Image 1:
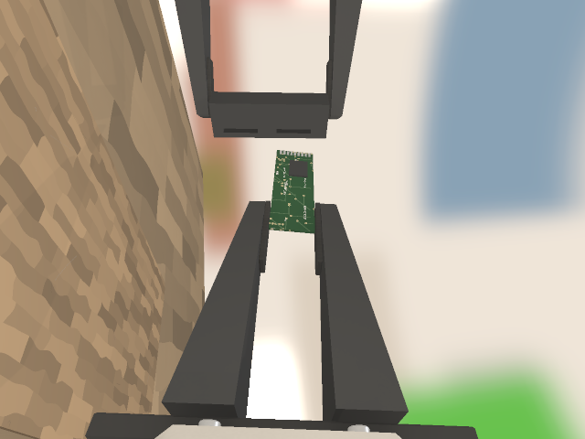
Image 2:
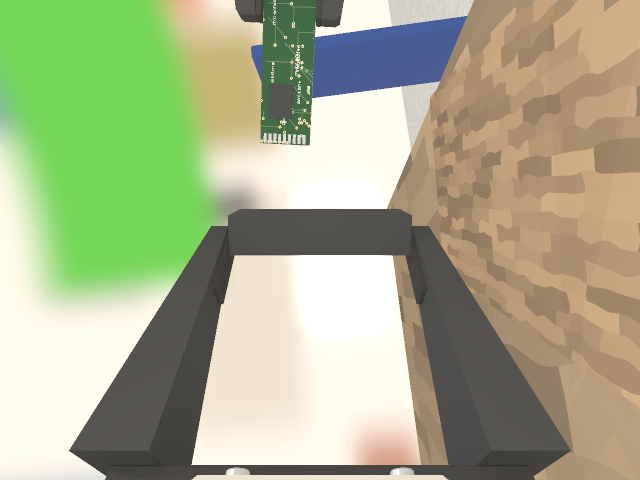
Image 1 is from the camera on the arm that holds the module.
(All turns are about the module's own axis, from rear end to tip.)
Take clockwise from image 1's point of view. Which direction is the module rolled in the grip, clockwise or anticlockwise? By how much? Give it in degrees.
4 deg clockwise
